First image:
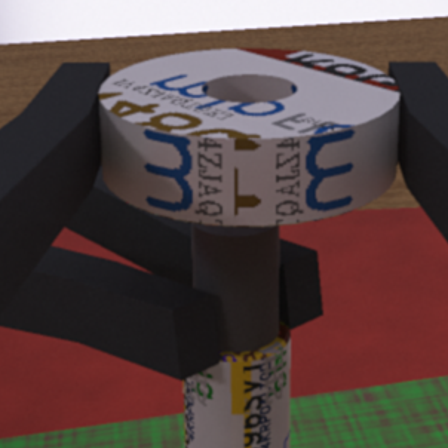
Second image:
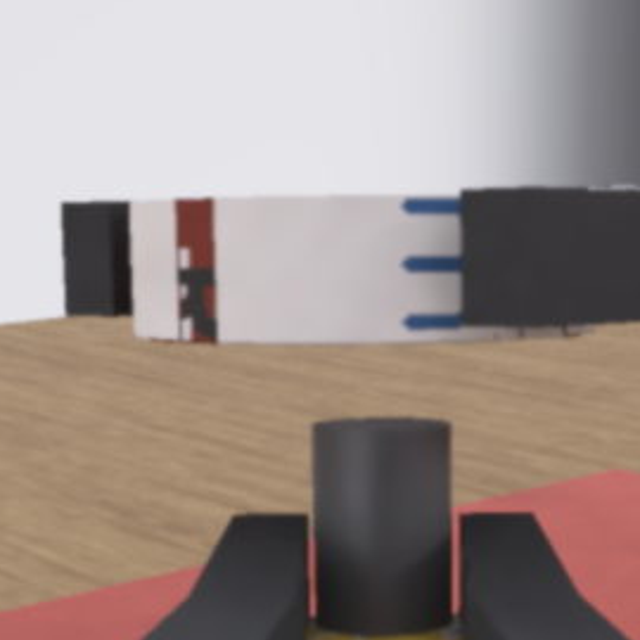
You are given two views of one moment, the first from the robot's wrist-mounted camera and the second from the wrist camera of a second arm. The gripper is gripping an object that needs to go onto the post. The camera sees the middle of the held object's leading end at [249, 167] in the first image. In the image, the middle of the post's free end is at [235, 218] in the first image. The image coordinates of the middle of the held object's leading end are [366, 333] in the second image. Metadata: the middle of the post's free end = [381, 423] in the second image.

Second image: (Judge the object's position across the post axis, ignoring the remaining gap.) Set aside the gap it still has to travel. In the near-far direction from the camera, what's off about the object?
It's too far from the camera.
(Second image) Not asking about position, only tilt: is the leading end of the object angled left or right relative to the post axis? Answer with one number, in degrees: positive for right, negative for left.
0
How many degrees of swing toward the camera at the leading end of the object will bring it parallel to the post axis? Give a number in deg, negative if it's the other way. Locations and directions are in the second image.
0
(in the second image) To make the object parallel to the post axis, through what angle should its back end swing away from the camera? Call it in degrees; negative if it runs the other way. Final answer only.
0
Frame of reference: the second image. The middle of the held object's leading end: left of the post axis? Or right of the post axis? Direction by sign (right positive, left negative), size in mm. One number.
-1.3
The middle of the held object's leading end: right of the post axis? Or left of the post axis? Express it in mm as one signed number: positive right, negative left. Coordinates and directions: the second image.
-1.3
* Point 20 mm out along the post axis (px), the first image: [234, 93]
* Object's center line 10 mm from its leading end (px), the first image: [249, 104]
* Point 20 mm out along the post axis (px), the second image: [378, 210]
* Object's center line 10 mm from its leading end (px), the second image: [364, 227]
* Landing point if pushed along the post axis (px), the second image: [367, 422]
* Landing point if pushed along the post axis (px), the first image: [250, 219]
